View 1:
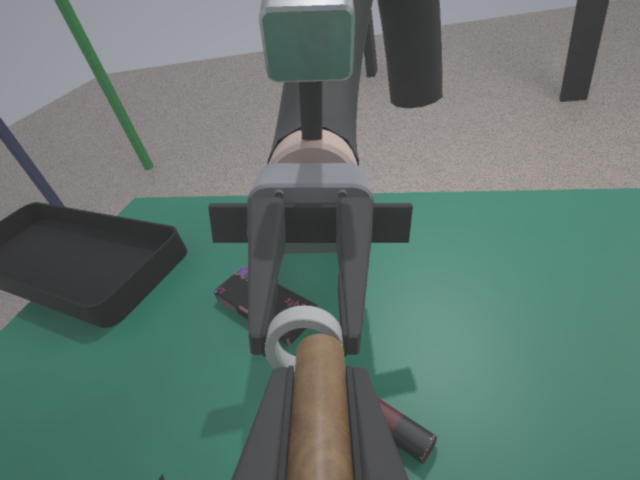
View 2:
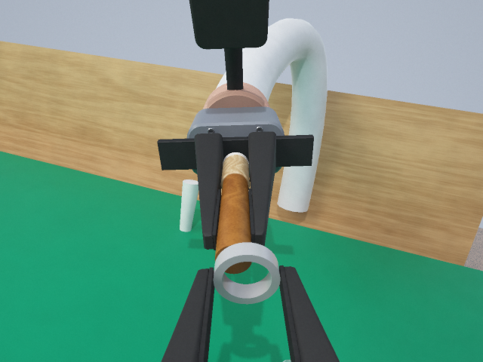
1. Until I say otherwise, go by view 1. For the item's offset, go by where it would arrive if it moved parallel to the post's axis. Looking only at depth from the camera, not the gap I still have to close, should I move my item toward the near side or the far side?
Toward the near side.
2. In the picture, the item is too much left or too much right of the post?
Too much left
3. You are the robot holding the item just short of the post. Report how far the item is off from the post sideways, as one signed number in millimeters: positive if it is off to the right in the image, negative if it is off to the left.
-5.0 mm
